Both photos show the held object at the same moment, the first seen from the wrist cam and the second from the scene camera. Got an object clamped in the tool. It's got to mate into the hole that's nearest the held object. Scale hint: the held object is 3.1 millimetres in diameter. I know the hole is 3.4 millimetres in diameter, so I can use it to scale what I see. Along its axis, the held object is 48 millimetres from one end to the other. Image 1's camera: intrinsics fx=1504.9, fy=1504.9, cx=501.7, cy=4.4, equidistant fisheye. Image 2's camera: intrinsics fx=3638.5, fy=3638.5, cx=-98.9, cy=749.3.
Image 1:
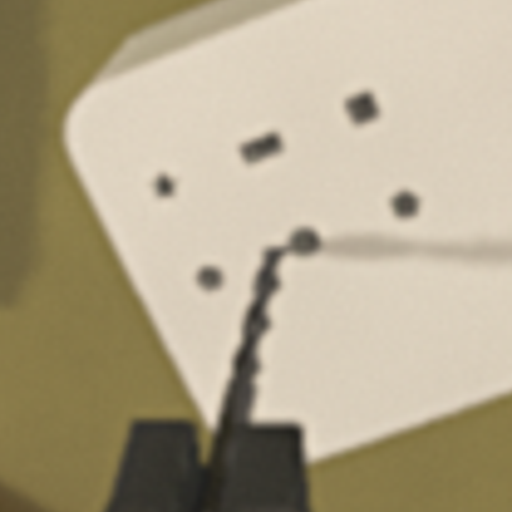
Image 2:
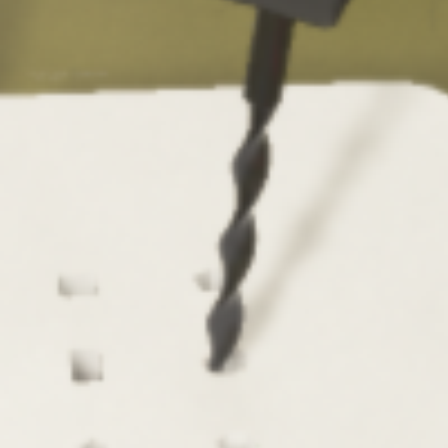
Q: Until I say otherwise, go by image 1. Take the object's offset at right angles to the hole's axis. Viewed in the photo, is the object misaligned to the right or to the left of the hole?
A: Left
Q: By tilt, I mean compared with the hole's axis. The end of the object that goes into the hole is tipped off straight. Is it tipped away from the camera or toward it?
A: toward
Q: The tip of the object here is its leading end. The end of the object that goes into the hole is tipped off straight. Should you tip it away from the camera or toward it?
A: away
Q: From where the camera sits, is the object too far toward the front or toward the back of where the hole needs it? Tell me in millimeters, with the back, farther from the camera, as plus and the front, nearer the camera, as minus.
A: +1.2 mm
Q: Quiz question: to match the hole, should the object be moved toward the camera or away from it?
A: Toward it
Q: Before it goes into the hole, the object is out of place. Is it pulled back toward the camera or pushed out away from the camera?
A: Pushed out
